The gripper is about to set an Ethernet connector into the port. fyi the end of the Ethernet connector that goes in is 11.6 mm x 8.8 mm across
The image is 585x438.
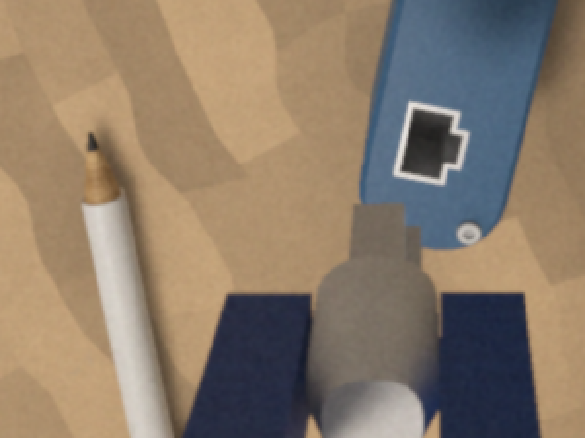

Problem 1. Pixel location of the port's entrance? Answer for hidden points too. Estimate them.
(426, 143)

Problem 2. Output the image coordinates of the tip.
(379, 242)

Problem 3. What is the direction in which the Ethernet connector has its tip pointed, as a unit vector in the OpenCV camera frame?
[-0.02, -0.28, 0.96]

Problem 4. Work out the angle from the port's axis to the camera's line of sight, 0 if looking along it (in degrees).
25°

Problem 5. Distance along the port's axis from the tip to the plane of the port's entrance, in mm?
44 mm

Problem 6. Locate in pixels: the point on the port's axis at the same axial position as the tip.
(422, 287)

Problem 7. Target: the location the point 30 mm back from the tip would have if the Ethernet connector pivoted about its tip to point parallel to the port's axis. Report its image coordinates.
(365, 384)

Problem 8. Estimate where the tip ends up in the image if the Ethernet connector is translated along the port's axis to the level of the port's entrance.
(392, 107)

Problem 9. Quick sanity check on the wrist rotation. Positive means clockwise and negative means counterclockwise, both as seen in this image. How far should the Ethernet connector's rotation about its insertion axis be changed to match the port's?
12°

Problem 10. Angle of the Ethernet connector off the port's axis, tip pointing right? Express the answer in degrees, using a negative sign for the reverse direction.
-2

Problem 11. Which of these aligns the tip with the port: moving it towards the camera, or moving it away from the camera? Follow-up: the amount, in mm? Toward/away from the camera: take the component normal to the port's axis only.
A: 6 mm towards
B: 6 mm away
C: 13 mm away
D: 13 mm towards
B
